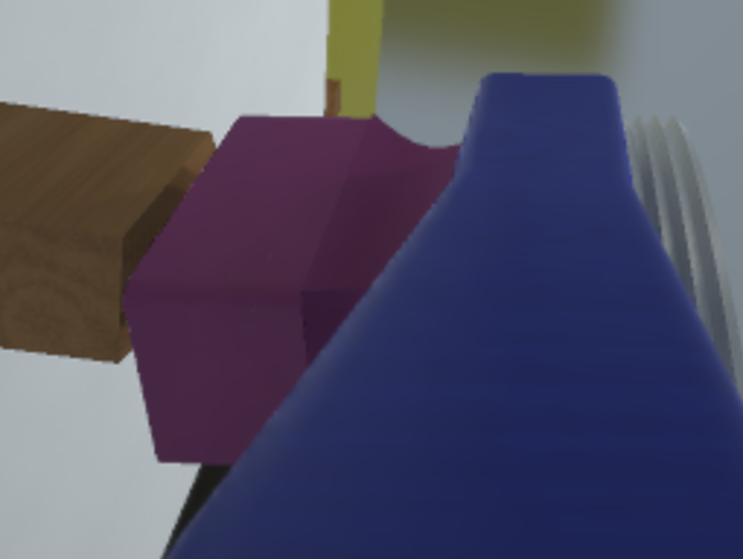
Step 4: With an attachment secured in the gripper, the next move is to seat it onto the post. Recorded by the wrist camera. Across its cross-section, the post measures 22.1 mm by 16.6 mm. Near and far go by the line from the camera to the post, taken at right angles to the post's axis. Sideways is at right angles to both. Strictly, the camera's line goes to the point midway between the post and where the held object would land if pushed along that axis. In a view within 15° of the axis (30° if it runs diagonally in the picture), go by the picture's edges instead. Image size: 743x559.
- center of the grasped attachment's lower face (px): (203, 270)
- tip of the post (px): (185, 239)
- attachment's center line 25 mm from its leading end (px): (425, 274)
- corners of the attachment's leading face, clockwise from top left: (241, 109), (261, 257), (156, 471), (117, 291)
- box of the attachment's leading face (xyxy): [117, 109, 261, 471]
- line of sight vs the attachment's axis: 68°

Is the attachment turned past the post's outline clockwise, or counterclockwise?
counterclockwise

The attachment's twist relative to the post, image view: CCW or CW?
CCW

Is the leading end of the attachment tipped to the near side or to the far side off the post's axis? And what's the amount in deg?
5° to the far side

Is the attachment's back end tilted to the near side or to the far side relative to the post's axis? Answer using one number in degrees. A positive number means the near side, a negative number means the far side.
5

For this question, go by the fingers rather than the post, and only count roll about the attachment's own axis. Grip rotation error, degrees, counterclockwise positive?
+7°

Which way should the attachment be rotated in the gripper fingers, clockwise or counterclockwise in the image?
Clockwise

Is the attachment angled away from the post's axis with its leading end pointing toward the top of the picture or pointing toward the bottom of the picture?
down

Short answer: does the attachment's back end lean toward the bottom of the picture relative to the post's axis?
no

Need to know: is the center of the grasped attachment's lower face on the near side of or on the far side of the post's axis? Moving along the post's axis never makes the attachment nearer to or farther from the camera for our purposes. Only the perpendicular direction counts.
near side

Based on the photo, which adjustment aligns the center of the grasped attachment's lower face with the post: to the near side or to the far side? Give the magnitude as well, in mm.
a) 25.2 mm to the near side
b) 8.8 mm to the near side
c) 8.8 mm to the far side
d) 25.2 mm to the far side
c
